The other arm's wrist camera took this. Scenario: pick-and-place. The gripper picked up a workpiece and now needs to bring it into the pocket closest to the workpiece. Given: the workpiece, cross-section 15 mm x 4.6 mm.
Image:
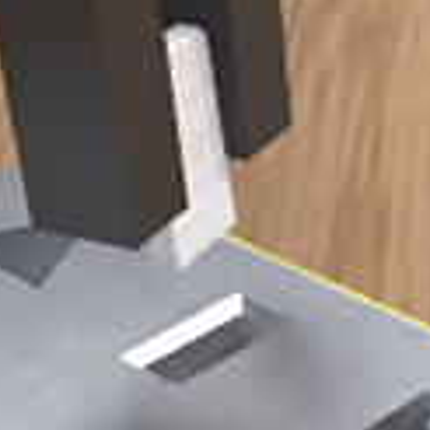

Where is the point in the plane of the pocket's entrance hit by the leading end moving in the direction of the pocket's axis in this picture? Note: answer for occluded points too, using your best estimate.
(202, 294)

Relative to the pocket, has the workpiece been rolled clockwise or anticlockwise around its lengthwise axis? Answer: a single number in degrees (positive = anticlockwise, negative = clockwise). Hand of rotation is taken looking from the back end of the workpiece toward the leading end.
+16

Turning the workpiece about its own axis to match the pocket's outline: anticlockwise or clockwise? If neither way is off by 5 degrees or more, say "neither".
clockwise

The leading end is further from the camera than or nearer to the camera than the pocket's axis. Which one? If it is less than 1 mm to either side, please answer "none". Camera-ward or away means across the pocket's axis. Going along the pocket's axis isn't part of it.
further

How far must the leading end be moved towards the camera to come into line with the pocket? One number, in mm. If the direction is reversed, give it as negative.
+13

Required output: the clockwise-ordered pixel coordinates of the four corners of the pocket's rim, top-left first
(138, 356), (238, 302), (277, 321), (178, 377)

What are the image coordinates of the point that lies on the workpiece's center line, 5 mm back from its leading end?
(191, 219)

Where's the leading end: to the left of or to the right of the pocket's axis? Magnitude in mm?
0 mm

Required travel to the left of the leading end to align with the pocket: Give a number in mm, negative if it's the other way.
0

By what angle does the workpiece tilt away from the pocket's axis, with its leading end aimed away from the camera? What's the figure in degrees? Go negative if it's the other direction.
-1

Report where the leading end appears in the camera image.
(196, 249)

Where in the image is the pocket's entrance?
(209, 338)

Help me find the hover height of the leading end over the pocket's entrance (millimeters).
8 mm
